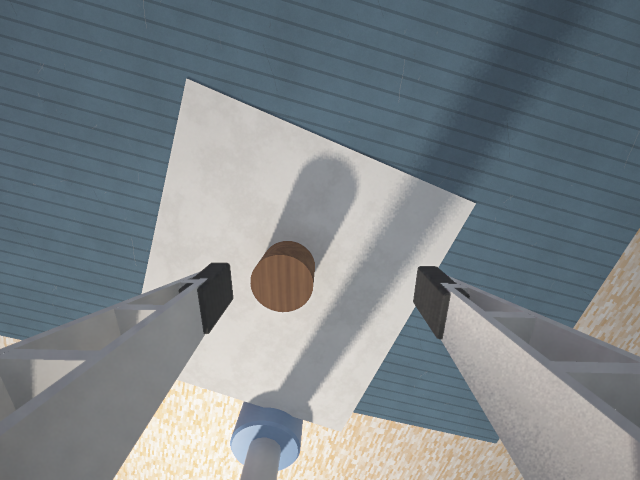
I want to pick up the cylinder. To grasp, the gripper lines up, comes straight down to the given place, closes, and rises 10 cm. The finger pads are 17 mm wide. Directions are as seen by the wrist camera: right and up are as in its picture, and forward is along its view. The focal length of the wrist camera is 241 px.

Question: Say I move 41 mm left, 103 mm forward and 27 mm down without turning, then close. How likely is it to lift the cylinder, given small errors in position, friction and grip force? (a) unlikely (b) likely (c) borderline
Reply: b
